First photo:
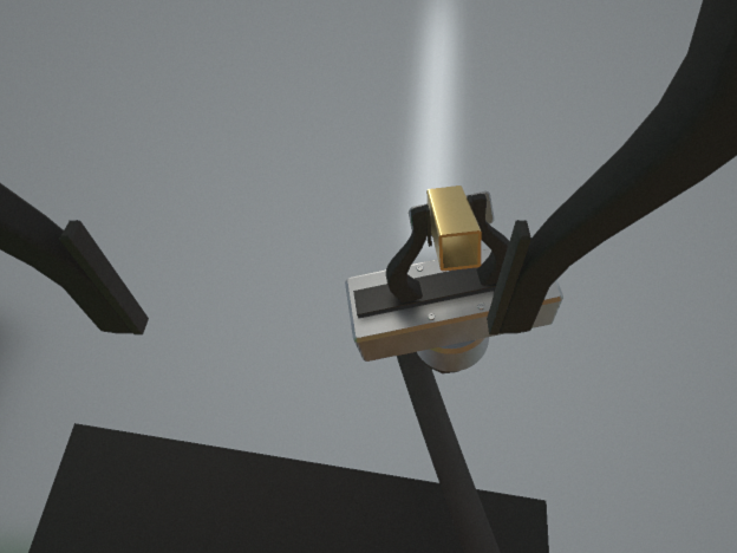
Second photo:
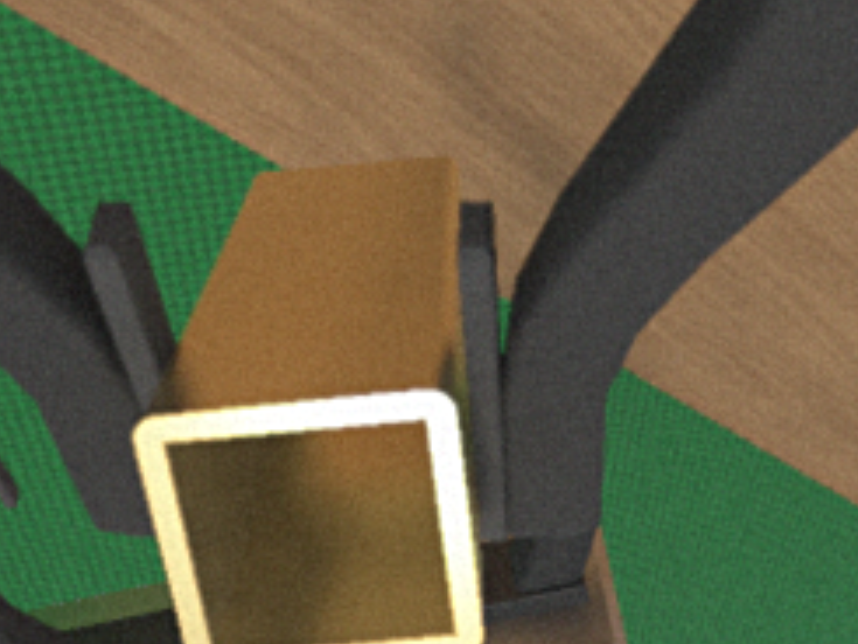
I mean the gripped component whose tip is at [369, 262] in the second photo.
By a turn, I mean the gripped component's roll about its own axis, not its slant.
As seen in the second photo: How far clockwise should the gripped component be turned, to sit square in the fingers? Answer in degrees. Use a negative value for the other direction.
+4

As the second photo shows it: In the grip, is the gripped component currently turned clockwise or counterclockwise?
counterclockwise

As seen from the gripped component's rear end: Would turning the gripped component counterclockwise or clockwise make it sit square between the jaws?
clockwise

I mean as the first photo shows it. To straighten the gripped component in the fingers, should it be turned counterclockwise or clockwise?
counterclockwise
